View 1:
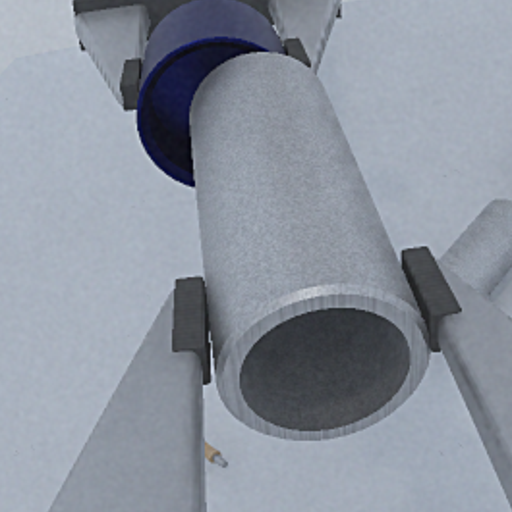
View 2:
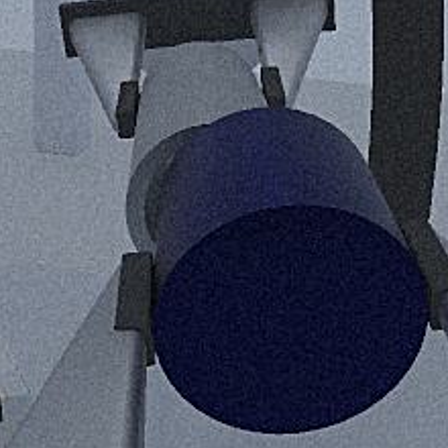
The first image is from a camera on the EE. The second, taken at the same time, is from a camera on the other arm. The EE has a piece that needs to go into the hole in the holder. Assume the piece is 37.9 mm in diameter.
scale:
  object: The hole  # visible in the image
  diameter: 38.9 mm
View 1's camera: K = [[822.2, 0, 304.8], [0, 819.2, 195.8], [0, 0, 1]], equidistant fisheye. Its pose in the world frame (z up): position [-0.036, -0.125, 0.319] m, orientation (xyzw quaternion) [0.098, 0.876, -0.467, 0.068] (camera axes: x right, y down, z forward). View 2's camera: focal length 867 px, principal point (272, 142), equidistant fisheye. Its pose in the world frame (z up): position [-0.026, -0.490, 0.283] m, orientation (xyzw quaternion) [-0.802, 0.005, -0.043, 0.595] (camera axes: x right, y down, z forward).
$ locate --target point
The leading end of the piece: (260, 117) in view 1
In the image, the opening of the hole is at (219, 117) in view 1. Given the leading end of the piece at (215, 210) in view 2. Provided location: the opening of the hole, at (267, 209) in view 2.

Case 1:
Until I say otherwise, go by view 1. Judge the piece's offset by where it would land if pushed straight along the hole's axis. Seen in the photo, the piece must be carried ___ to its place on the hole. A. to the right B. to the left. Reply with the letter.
B

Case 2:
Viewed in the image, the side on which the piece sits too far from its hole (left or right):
Right

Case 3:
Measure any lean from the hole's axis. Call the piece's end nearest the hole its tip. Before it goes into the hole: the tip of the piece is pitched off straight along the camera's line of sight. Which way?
Toward the lens
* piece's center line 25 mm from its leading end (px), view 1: (272, 163)
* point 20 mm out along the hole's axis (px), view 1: (223, 147)
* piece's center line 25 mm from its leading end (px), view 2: (210, 172)
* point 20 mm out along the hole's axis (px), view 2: (258, 170)
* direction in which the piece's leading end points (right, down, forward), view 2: [0.11, 0.29, -0.95]
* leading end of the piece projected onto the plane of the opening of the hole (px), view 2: (215, 216)
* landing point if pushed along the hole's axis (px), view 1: (259, 113)

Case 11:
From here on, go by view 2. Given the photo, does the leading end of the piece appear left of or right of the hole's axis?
left

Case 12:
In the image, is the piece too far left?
Yes
